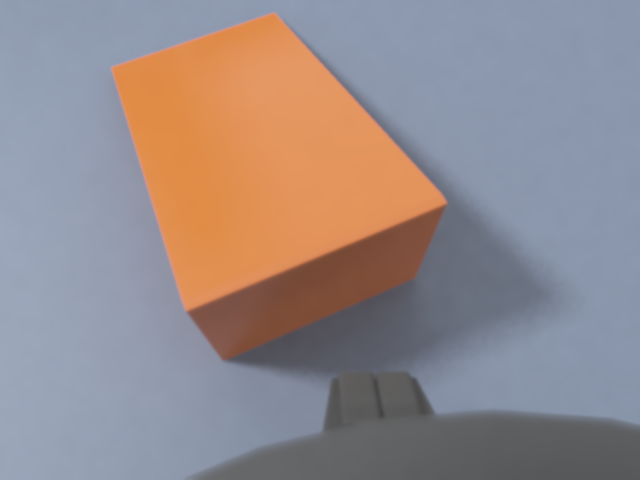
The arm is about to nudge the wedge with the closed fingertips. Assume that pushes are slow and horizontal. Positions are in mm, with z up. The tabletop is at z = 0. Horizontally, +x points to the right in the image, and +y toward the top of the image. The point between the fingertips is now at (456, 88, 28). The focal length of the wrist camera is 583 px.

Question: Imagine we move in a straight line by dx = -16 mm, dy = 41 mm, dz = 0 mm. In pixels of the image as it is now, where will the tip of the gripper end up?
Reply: (295, 208)

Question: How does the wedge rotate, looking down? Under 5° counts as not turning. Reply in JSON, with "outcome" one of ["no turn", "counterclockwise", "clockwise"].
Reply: {"outcome": "no turn"}

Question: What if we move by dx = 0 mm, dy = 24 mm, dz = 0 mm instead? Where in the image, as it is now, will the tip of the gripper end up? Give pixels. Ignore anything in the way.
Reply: (369, 279)

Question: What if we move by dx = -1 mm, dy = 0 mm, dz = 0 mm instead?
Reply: (366, 399)

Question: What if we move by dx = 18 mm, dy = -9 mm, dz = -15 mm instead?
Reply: (457, 456)

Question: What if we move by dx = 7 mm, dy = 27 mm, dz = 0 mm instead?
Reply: (403, 267)

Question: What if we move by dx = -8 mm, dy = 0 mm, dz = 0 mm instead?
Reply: (331, 399)
